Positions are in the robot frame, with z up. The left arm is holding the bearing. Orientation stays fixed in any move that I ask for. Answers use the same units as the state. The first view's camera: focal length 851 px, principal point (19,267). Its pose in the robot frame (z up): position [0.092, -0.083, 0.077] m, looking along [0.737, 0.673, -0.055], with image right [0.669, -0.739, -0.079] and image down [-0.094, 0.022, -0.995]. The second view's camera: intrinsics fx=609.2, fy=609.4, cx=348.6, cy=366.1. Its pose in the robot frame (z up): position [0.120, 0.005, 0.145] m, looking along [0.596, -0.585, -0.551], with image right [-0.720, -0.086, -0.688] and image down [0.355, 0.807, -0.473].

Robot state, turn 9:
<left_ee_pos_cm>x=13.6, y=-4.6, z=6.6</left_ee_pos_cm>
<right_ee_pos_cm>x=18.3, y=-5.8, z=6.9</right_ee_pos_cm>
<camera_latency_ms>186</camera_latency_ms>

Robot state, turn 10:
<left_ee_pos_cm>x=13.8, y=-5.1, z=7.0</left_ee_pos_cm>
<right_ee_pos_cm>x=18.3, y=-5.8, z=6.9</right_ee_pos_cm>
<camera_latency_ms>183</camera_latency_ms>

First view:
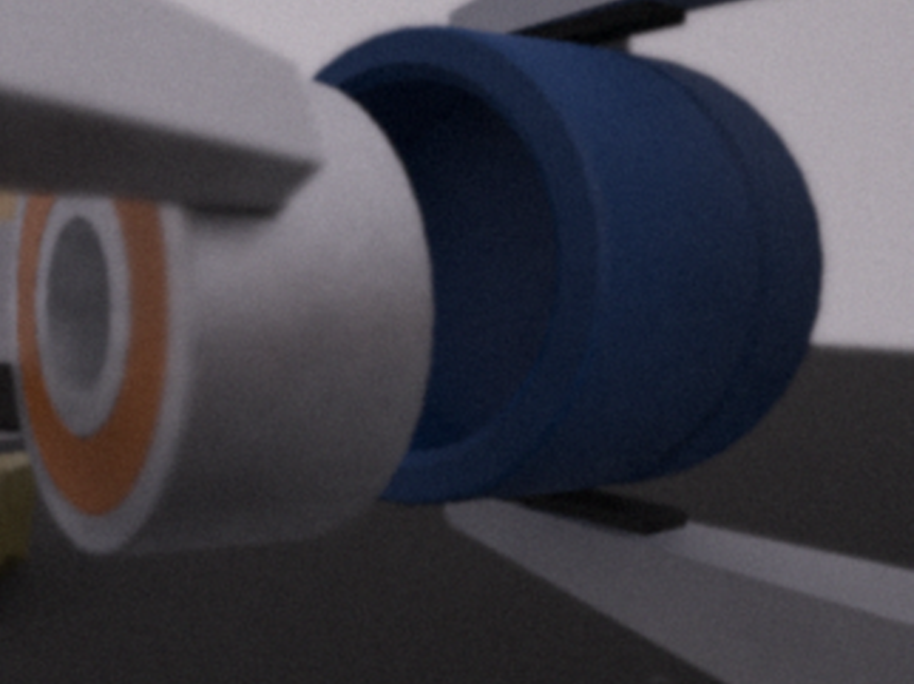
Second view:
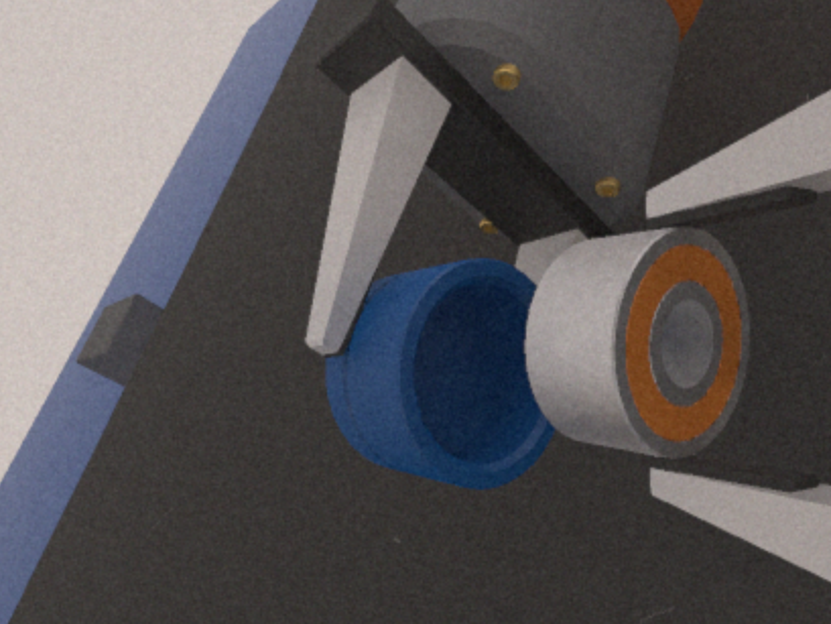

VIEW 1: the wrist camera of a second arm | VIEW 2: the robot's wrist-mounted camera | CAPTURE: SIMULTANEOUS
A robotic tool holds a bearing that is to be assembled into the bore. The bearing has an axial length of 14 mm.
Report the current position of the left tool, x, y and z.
x=13.8, y=-5.1, z=7.0
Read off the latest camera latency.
183 ms
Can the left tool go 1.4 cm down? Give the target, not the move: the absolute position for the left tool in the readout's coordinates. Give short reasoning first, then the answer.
Now at x=13.8, y=-5.1, z=7.0
Move by x=0.0, y=0.0, z=-1.4
x: 13.8 + 0.0 = 13.8
y: -5.1 + 0.0 = -5.1
z: 7.0 - 1.4 = 5.6
Answer: x=13.8, y=-5.1, z=5.6
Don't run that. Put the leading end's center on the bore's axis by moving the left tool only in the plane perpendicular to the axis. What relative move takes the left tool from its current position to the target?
x=0.4, y=0.6, z=0.3
